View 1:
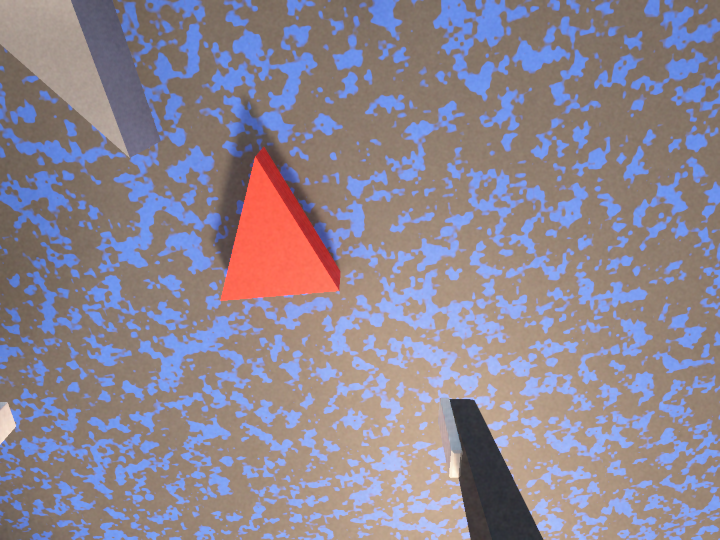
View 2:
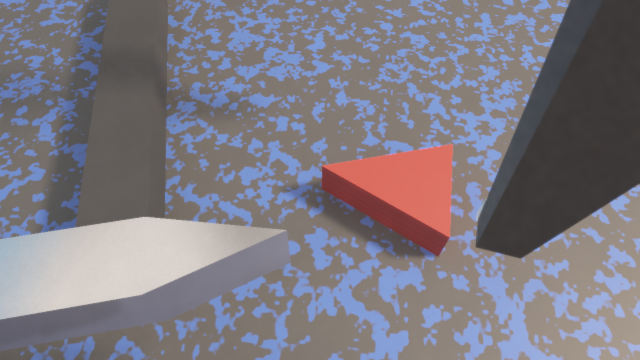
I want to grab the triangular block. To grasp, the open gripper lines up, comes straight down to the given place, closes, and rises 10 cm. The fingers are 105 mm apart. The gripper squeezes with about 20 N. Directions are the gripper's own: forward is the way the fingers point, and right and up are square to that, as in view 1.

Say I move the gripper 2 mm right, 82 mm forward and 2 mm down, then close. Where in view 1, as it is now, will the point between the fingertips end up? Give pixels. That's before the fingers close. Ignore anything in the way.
[279, 277]

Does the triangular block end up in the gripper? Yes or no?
Yes

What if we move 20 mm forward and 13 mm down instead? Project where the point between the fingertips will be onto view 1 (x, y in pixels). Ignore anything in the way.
[247, 401]

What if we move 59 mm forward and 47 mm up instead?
[251, 167]
